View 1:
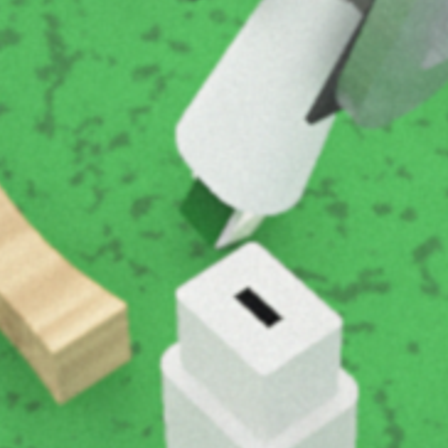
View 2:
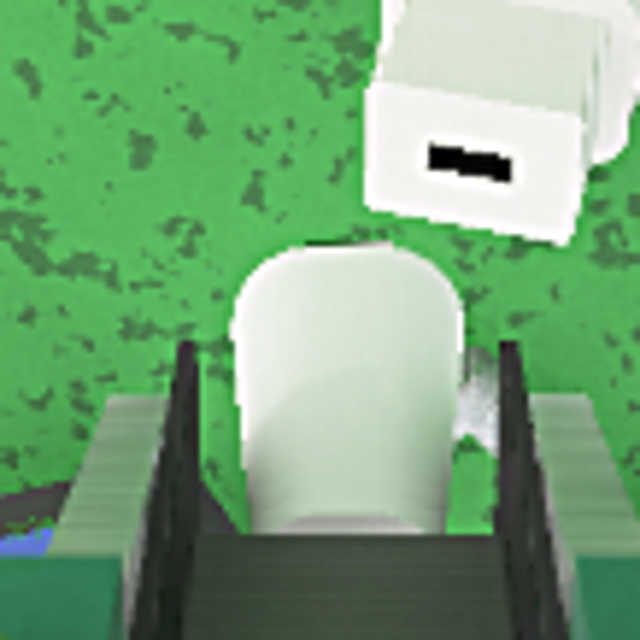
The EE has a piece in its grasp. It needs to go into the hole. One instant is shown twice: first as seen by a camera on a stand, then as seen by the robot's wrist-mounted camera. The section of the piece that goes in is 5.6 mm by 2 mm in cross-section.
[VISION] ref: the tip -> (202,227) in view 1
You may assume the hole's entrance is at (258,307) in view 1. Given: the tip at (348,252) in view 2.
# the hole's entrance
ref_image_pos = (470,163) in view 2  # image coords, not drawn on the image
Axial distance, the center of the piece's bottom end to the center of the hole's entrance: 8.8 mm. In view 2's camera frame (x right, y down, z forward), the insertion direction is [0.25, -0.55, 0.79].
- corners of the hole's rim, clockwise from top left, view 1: (231,296), (248,284), (285,318), (268,330)
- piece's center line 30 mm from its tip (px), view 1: (313,26)
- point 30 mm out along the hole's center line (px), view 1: (256,104)
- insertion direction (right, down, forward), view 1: [0.06, 0.61, 0.79]
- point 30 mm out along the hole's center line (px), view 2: (360,480)
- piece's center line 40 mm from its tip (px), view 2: (348,608)
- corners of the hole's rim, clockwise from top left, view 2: (428,141), (515,157), (512,184), (426,169)
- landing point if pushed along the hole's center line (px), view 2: (380,172)
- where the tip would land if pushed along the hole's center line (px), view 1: (204,282)
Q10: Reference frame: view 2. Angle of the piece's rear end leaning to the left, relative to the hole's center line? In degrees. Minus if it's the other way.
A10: -10
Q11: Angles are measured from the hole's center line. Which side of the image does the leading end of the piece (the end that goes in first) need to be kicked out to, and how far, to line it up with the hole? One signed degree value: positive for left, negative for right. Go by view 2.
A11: -10°
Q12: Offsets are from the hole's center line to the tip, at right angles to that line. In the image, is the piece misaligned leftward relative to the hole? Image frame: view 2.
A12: Yes
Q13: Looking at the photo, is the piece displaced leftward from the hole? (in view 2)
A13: Yes
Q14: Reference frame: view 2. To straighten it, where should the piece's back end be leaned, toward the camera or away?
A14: It should be leaned away from the camera.
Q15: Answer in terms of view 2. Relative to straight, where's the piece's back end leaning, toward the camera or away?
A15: It's leaning toward the camera.
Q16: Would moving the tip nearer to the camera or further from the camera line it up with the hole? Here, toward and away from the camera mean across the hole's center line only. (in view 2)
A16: nearer
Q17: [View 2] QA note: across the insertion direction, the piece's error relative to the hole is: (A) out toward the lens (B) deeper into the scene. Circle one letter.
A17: B
